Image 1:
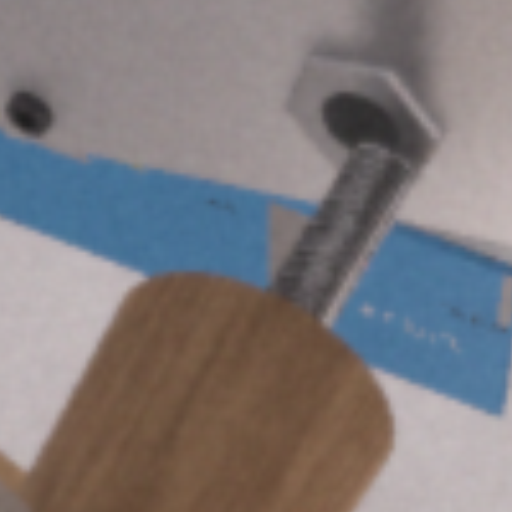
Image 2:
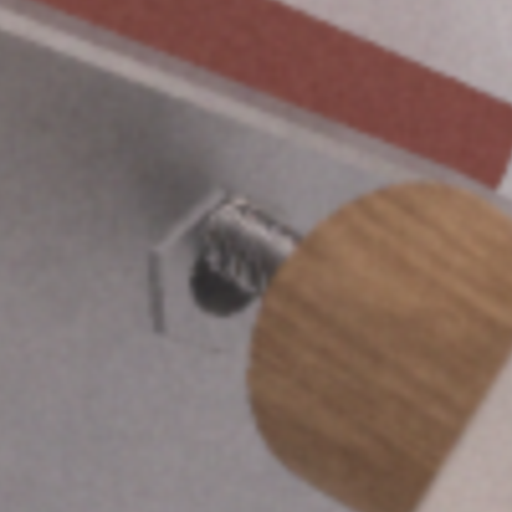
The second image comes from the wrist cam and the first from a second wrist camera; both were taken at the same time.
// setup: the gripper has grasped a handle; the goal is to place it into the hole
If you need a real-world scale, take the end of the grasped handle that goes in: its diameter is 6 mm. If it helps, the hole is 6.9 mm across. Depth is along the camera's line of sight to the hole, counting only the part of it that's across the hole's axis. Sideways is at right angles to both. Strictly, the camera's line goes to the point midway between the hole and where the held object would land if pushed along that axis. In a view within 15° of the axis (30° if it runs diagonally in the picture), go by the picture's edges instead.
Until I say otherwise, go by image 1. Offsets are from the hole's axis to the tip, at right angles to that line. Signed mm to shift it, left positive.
3.5 mm

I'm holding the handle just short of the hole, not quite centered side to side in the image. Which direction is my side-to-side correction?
Leftward.

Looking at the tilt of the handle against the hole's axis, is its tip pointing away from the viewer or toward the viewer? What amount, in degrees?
Away, 1°

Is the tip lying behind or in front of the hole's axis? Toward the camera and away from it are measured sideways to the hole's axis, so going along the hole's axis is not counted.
Behind

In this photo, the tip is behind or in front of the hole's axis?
Behind
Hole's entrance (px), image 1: [359, 125]
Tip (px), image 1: [382, 170]
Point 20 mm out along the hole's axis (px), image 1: [244, 305]
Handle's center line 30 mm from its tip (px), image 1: [215, 446]
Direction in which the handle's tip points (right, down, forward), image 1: [0.47, -0.78, 0.42]
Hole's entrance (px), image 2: [229, 275]
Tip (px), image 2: [232, 236]
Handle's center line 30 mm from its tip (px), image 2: [445, 372]
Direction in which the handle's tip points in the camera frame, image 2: [-0.64, -0.33, 0.70]
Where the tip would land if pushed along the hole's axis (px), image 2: [224, 231]
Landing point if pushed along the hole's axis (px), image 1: [389, 159]

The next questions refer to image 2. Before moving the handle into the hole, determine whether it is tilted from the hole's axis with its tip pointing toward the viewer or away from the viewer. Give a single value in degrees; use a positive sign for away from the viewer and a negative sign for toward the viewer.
1
